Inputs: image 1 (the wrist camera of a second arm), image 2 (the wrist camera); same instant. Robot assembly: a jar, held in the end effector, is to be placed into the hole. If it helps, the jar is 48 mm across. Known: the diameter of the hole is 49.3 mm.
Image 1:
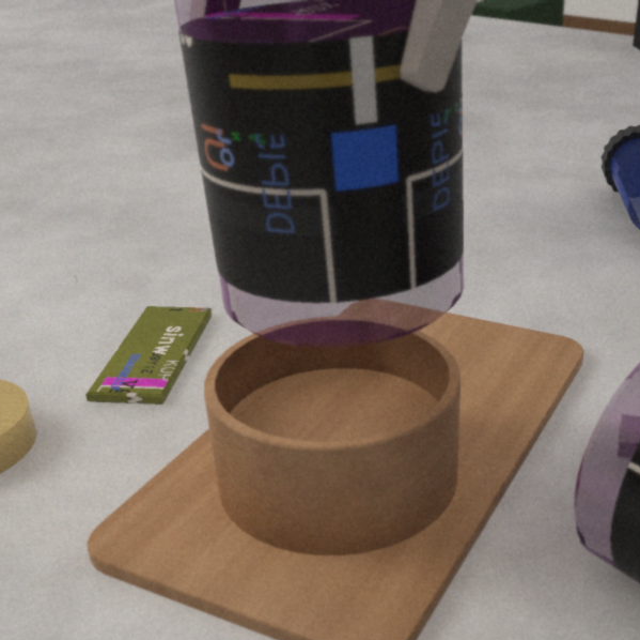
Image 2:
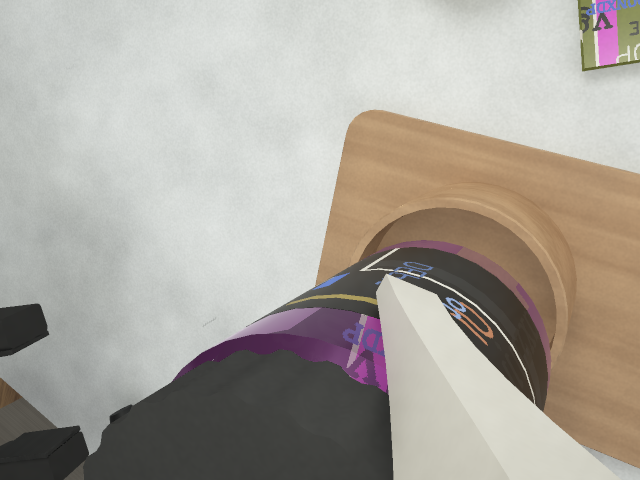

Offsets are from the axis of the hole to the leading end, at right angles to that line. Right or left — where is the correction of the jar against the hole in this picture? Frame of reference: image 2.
Left
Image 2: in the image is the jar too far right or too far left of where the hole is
too far right
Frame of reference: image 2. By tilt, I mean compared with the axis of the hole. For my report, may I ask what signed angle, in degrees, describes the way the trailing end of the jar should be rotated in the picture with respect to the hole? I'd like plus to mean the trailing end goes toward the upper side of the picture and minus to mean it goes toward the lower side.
-2°
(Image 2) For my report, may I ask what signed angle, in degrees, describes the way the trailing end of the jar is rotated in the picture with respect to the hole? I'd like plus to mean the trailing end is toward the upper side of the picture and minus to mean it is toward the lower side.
+2°
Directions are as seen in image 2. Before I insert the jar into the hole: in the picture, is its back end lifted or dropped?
Lifted
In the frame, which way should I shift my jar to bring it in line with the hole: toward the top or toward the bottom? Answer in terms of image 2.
top
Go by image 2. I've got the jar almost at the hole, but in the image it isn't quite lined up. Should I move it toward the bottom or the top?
top
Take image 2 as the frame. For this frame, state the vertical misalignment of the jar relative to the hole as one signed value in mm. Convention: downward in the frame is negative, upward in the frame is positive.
-2.9 mm
